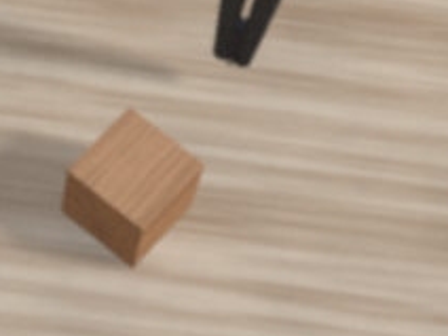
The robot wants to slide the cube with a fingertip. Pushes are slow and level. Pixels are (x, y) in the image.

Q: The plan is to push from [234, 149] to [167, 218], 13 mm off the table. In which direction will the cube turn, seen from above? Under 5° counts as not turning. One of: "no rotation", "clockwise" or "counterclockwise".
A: clockwise
